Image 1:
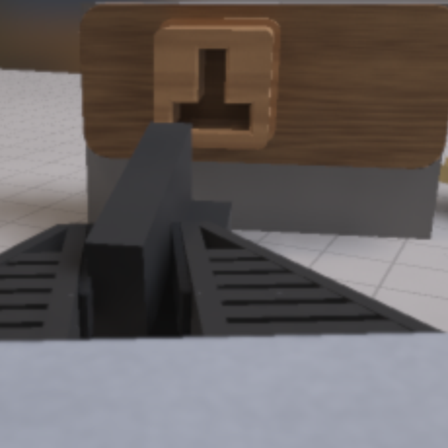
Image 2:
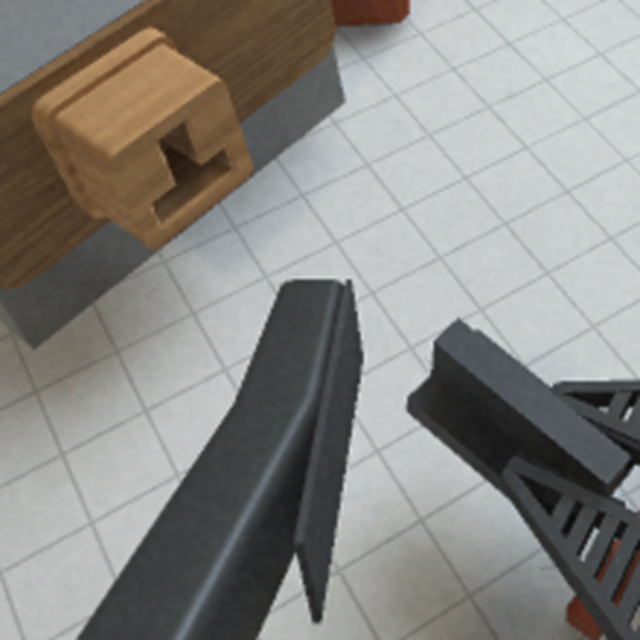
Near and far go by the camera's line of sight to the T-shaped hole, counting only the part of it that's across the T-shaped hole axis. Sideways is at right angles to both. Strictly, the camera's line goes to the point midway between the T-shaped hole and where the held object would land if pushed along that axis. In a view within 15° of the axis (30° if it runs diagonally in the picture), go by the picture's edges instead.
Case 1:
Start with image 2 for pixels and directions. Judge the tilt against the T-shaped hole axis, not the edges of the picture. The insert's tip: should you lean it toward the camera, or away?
away
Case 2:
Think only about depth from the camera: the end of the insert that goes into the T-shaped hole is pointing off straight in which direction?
Toward the camera
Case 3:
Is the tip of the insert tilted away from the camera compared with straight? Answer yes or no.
no
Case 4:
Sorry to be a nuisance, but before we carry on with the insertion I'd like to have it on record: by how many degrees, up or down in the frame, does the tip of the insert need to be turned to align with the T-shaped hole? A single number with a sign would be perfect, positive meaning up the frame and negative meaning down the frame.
-5°
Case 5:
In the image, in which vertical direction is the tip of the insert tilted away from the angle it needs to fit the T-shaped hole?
Up
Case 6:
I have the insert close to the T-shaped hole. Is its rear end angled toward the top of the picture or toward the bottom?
Bottom
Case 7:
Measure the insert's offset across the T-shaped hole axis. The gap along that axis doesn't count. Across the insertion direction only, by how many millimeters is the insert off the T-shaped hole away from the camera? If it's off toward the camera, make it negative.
+5.6 mm
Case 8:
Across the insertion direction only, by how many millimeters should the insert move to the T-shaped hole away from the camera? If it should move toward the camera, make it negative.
-5.6 mm
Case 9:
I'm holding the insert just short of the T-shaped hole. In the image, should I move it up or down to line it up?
up
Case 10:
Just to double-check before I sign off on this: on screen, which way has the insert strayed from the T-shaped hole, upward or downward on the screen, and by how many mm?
Downward, 2.4 mm
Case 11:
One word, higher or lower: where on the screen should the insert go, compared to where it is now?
higher
